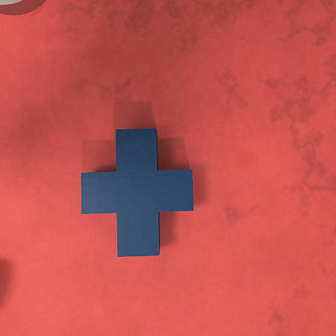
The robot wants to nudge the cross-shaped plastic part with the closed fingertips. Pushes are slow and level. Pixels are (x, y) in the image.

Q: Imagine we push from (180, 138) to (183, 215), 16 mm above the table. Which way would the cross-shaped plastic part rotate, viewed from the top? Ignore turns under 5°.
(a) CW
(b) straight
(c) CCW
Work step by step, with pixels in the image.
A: In the image, it goes mostly down.
The center of mass is at (138, 190).
The push's line passes right of the center of mass.
Pushing down, right of the center of mass, turns it clockwise.
Answer: a
